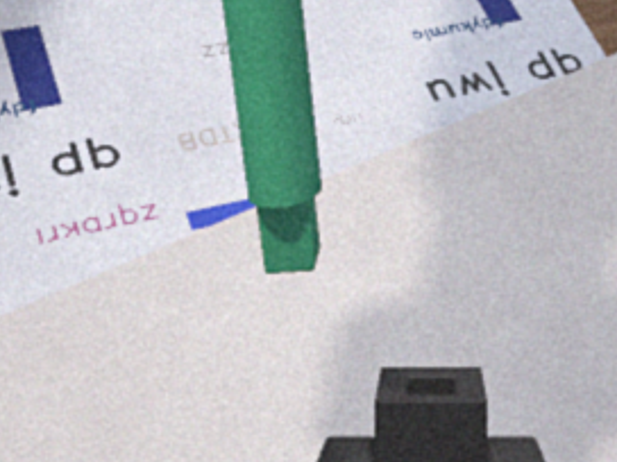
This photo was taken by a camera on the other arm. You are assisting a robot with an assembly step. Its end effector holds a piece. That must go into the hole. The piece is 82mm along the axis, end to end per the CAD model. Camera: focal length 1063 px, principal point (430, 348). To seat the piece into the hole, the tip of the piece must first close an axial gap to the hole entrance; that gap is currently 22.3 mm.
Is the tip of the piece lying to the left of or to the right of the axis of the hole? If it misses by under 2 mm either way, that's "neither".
left
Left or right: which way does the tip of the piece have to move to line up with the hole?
right
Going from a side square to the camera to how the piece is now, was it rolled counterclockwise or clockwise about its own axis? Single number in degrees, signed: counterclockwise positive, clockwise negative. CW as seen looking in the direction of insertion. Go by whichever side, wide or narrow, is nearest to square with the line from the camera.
-8
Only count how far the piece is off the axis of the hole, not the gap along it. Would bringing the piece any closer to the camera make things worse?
Yes
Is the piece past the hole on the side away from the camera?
No
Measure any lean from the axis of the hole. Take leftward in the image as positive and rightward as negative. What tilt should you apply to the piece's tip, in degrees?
4°
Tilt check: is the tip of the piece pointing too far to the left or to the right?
right
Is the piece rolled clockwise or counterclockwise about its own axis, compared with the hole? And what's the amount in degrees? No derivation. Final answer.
counterclockwise, 1°
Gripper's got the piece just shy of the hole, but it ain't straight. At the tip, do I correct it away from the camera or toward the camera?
Toward
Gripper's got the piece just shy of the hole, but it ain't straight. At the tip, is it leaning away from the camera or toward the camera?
Away
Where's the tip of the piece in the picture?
(293, 262)
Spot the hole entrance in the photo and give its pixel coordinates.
(430, 383)
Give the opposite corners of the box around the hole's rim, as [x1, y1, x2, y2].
[406, 374, 455, 393]
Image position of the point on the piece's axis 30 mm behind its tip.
(269, 61)
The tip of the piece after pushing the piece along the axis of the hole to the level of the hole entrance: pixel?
(298, 401)
